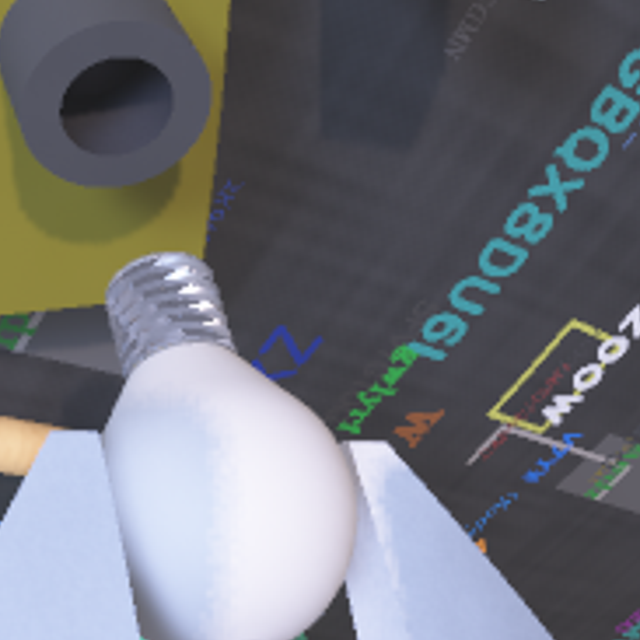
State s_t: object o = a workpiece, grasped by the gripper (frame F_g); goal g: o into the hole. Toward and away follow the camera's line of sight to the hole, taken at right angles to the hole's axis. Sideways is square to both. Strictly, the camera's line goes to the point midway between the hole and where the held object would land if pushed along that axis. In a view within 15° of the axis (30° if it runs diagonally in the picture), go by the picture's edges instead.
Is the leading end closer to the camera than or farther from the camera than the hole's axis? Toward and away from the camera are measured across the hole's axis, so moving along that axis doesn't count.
Farther
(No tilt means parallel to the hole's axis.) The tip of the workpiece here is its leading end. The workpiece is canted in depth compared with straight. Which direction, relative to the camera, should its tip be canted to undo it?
Away from the camera
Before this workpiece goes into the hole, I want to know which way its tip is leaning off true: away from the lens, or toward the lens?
Toward the lens
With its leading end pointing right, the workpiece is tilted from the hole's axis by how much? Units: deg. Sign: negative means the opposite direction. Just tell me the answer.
4.6
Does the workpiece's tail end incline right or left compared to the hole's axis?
Left
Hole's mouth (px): x=117, y=107
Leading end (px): x=158, y=286
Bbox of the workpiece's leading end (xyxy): [105, 249, 210, 320]
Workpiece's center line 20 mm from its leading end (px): x=195, y=423
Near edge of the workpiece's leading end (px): x=143, y=253
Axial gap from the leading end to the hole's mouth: 14.9 mm
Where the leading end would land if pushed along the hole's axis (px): x=127, y=210
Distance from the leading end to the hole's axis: 16.4 mm
